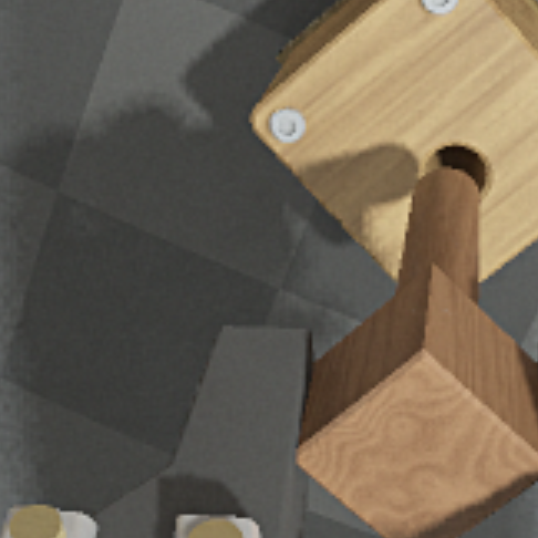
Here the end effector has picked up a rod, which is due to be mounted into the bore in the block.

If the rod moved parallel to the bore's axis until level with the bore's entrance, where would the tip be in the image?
(450, 155)
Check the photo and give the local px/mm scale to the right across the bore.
6.3
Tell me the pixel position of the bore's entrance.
(455, 177)
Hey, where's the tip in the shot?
(446, 200)
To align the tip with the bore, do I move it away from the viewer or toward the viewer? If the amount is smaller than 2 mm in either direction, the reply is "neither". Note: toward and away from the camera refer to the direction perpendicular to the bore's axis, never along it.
away
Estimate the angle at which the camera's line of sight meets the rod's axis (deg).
21°
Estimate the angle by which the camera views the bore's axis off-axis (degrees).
20°
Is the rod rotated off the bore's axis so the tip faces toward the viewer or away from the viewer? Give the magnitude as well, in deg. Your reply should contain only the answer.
0°
